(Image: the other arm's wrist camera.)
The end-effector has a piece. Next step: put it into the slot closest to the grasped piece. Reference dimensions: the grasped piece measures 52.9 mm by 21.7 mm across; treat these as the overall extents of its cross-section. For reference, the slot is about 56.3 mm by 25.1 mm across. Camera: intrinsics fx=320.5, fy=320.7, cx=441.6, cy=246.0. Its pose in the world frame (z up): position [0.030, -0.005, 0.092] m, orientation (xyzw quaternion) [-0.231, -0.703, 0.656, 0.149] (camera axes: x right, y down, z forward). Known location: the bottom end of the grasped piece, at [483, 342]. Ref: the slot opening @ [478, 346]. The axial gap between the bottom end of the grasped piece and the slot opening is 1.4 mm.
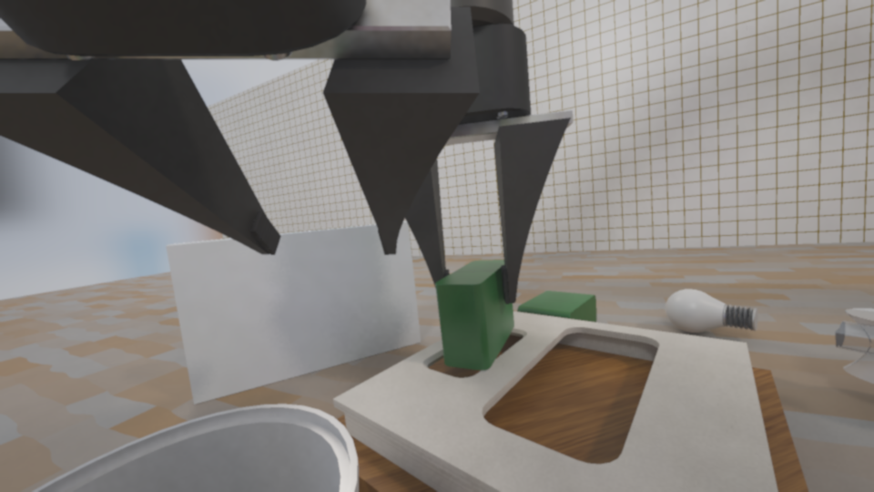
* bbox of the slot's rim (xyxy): [422, 325, 526, 377]
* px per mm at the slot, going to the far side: 0.8
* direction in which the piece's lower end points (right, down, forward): [0.11, 0.99, 0.12]
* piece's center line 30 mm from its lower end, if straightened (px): [478, 284]
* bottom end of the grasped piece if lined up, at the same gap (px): [478, 344]
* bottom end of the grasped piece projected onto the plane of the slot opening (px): [483, 345]
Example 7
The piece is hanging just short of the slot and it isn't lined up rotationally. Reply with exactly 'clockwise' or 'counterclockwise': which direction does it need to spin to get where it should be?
clockwise
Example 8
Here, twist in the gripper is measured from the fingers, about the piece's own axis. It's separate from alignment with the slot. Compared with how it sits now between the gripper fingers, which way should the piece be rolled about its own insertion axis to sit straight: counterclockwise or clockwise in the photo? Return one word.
counterclockwise
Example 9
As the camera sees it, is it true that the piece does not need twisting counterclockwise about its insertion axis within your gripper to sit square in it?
No
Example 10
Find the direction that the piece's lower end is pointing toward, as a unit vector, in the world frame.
[-0.03, -0.01, -1.00]
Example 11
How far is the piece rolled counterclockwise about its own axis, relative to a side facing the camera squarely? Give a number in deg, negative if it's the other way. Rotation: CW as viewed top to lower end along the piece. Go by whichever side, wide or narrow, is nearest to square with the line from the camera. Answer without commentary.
-20.3
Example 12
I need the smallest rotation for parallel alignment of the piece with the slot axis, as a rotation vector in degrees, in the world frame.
[1, -2, 0]
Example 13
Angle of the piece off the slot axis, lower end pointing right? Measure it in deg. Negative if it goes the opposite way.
0.9
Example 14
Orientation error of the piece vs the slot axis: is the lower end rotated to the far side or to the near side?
far side
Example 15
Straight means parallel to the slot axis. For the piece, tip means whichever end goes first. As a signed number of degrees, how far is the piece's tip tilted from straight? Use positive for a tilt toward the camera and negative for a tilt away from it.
-1.6°
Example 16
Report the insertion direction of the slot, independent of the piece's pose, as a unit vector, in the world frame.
[0.00, 0.00, -1.00]
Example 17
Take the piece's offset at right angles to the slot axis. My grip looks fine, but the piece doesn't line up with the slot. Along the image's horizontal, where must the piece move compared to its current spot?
To the left of it.
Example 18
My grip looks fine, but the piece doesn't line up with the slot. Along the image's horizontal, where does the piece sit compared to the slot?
To the right of it.
